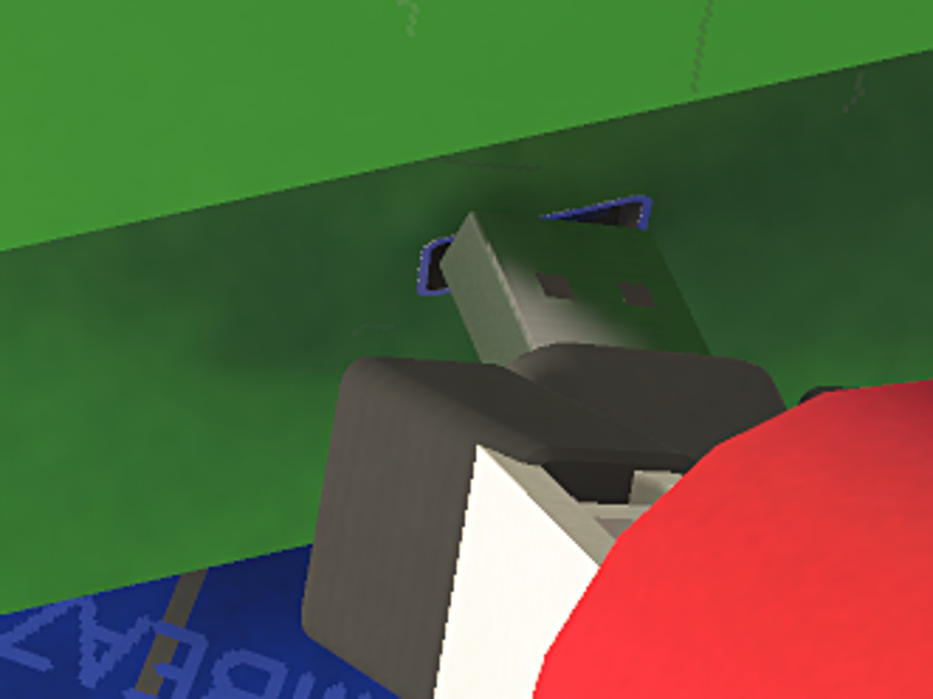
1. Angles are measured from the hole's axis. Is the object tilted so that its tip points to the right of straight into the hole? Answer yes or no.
no

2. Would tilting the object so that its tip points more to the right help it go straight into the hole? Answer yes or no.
yes

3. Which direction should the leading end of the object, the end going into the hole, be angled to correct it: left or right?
right

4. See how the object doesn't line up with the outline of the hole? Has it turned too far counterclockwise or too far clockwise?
clockwise

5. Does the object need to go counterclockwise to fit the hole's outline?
Yes

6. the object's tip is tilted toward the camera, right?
no

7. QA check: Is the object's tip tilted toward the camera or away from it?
The tip is tilted 10.2° away from the camera.

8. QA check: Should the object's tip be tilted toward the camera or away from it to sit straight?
The tip should be tilted 10.2° toward the camera.

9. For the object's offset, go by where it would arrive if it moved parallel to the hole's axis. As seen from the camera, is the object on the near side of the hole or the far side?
near

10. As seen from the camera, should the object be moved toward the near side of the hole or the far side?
far
